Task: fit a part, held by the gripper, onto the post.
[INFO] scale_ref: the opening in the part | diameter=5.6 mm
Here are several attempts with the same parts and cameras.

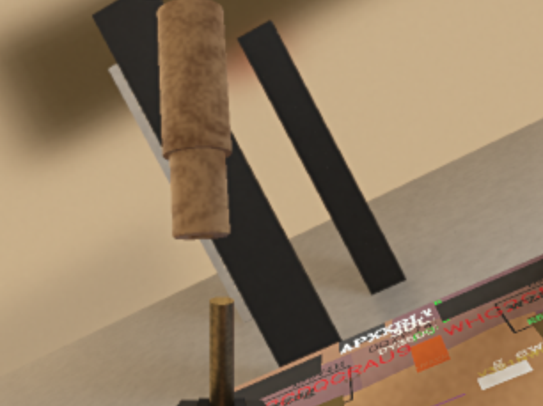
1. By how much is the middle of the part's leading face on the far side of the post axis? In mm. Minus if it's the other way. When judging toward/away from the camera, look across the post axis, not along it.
-1.1
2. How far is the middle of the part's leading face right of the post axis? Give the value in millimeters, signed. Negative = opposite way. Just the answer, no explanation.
-4.2
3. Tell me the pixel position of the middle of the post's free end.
(221, 300)
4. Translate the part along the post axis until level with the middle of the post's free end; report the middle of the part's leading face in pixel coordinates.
(201, 302)

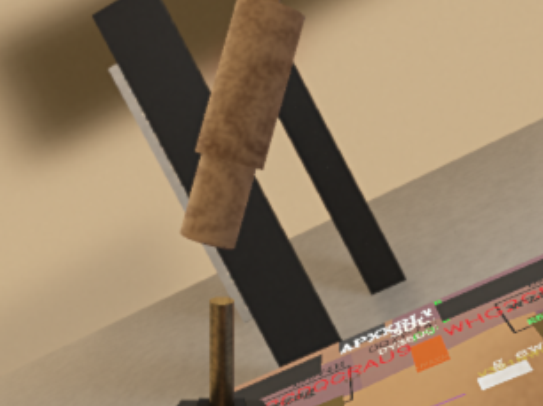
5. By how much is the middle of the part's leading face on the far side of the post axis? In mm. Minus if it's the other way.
0.1
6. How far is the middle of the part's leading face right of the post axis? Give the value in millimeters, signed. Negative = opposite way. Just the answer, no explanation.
-3.1
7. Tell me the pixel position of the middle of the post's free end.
(221, 300)
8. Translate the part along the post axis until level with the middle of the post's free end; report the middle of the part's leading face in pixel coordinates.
(206, 300)

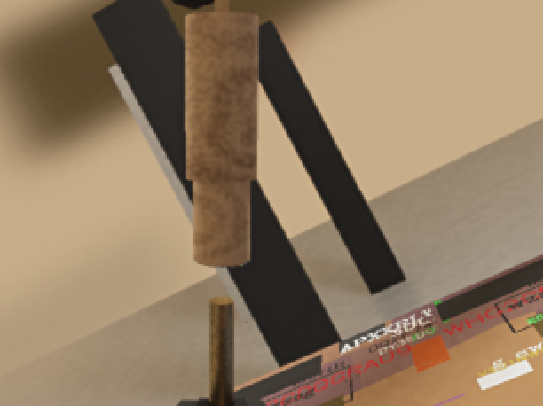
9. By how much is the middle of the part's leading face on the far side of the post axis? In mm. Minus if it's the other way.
0.0
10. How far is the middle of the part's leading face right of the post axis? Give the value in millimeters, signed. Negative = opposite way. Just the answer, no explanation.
0.0
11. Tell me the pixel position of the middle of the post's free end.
(221, 300)
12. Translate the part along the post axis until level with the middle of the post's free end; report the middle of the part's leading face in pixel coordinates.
(221, 300)

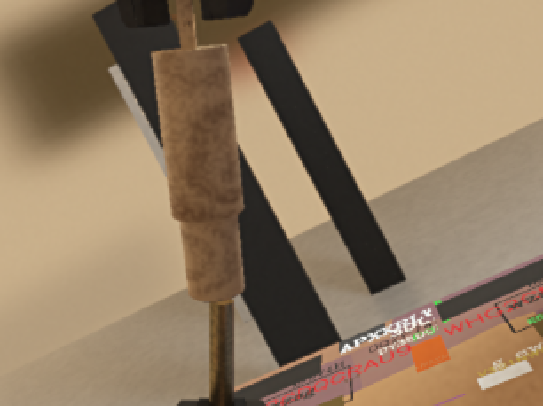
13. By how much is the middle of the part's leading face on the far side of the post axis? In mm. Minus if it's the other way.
-0.7
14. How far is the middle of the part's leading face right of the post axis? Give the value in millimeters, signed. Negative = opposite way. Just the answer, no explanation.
-1.1
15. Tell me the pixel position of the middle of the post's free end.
(221, 300)
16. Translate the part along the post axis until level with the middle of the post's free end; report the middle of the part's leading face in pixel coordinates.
(216, 301)

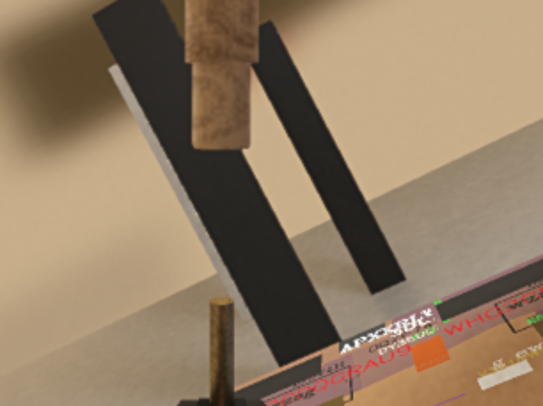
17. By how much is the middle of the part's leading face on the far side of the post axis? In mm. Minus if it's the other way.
0.0
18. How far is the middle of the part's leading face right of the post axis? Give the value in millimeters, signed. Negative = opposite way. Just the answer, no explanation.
0.0
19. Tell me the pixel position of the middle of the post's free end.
(221, 300)
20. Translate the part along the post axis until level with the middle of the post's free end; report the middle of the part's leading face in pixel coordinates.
(221, 300)

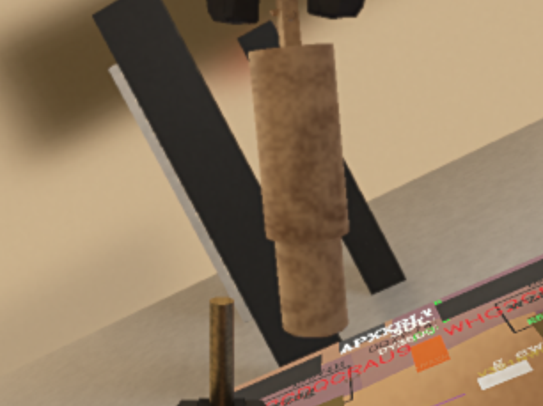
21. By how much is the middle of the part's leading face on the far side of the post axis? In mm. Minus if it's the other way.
-16.8
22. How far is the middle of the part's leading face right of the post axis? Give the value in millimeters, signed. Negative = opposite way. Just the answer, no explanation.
17.9
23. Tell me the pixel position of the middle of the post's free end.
(221, 300)
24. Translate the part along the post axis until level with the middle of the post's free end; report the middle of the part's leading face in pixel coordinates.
(315, 332)

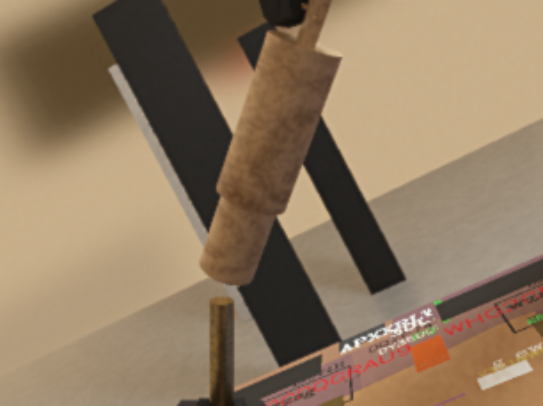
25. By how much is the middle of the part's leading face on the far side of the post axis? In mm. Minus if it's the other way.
1.0
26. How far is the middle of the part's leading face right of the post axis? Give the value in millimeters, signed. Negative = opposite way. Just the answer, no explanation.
0.8
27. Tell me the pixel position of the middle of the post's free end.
(221, 300)
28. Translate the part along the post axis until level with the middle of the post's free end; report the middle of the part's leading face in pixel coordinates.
(225, 299)
